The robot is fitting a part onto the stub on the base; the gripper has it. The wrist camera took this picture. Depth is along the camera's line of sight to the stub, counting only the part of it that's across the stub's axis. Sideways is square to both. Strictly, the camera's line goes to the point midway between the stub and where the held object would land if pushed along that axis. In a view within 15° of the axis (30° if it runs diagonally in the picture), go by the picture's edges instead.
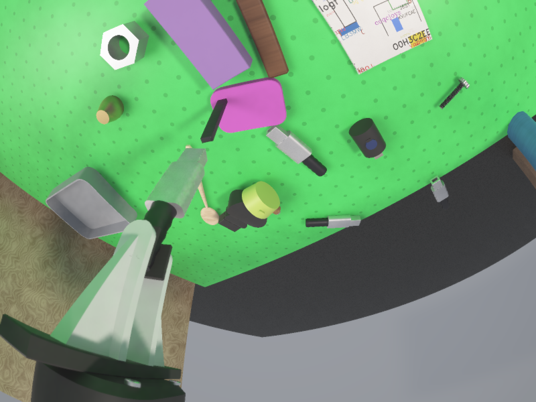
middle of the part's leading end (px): (196, 154)
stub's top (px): (206, 140)
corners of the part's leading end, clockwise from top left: (185, 147), (205, 148), (207, 160), (188, 160)
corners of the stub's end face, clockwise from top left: (200, 139), (210, 137), (212, 141), (202, 143)
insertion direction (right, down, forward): [0.02, -0.75, 0.67]
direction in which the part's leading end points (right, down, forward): [0.12, -0.69, 0.71]
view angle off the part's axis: 40 deg
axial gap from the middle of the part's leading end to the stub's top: 15.2 mm
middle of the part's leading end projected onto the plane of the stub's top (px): (201, 141)
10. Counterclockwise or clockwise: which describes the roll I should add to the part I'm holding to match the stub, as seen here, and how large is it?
Counterclockwise, 11°.
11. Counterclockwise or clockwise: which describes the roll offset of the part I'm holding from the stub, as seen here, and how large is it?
Clockwise, 11°.
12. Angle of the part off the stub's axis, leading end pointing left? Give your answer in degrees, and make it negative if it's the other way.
-7
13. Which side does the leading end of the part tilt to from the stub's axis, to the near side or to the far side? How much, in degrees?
far side, 1 deg
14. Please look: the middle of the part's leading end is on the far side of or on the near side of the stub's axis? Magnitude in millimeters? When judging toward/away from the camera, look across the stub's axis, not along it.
far side, 2.0 mm
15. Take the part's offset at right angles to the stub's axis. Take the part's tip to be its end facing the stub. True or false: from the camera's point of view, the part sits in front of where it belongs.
False
